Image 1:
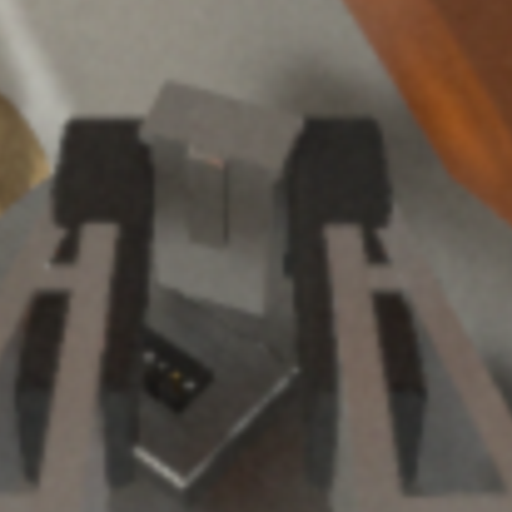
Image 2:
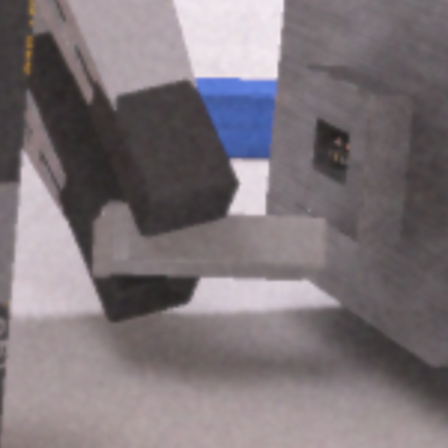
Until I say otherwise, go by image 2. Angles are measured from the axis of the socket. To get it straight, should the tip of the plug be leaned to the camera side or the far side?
Lean it 5.2° to the far side.
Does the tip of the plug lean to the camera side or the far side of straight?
It leans to the camera side, by 5.2°.
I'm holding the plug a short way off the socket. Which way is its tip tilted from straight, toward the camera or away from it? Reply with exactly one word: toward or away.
toward
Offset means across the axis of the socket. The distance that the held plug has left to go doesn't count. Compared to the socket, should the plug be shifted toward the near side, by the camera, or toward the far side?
Toward the near side, 1.1 mm.
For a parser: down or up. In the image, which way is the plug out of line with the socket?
down
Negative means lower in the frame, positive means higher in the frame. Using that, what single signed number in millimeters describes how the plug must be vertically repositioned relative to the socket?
+12.7 mm
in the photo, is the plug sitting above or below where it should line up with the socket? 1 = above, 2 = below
2
